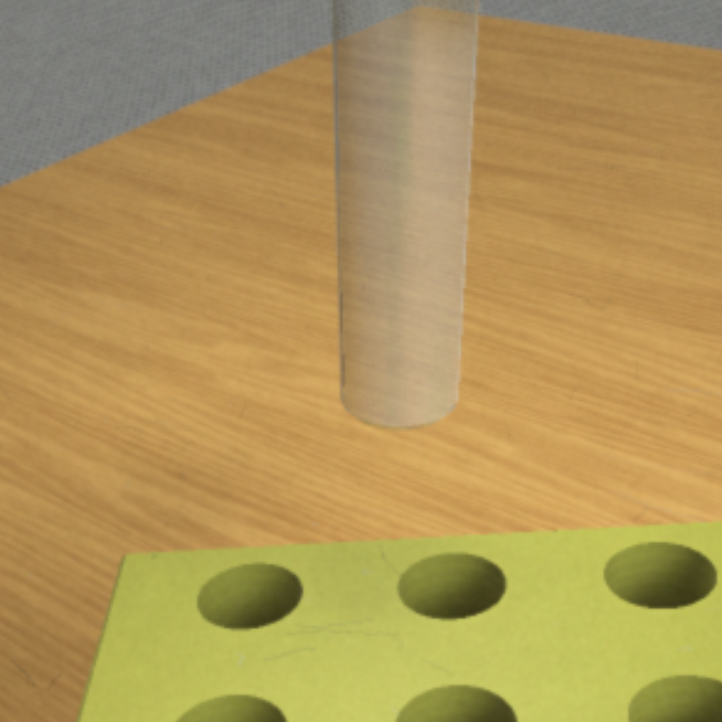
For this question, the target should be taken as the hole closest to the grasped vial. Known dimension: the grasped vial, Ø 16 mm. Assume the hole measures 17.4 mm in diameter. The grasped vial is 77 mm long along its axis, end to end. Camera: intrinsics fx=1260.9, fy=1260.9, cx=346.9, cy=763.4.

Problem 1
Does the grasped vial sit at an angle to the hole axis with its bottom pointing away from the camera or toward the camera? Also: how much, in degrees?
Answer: 1° away

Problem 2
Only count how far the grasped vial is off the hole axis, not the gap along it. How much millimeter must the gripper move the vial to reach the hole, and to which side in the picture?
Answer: 6.2 mm to the right

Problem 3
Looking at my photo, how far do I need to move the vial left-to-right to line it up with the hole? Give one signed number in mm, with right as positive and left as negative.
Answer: +6.2 mm

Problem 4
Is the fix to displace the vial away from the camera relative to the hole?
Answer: Yes

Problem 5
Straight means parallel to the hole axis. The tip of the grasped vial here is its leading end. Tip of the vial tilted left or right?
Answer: Left

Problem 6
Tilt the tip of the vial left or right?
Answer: Right

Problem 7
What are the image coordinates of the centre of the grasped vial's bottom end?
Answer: (398, 401)

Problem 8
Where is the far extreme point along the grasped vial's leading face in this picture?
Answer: (398, 375)

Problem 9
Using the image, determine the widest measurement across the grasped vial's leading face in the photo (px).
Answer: 105

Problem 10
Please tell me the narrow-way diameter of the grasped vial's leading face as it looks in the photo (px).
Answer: 54

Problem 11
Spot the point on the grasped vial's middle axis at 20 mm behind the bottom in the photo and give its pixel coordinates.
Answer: (401, 256)

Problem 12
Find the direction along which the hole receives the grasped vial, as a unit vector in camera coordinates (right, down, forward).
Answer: [0.09, 0.70, 0.70]

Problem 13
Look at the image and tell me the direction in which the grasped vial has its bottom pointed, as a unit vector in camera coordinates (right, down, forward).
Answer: [0.02, 0.70, 0.72]

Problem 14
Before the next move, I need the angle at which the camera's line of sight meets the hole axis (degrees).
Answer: 53

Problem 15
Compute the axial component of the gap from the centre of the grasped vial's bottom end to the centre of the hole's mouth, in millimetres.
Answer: 36.7

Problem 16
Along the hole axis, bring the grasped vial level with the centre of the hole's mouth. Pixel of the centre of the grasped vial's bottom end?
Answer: (414, 614)

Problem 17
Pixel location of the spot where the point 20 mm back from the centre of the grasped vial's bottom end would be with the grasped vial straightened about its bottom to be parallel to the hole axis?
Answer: (388, 256)
